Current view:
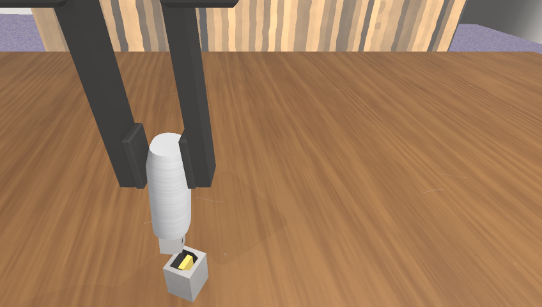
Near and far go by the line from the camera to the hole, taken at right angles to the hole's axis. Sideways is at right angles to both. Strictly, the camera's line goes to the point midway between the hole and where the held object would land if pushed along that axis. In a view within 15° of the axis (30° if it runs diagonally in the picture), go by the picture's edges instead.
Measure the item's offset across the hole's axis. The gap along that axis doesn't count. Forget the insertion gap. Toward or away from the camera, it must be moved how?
Toward the camera
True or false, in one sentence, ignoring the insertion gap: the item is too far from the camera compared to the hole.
True, it is too far from the camera.
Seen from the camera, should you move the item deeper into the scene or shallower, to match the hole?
Shallower
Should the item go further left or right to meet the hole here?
right
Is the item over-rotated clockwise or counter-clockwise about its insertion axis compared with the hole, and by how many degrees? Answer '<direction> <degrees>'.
counter-clockwise 20
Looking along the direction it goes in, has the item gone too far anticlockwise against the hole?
Yes
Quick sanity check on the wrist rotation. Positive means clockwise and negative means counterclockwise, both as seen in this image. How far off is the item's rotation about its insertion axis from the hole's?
-20°
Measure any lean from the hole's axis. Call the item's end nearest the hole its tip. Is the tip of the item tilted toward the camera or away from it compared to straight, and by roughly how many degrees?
Away from the camera, 5°
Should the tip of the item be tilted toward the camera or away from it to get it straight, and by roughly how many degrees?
Toward the camera, 5°
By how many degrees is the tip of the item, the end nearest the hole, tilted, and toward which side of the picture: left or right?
4° to the left
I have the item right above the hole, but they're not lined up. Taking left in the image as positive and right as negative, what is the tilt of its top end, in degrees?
-4°
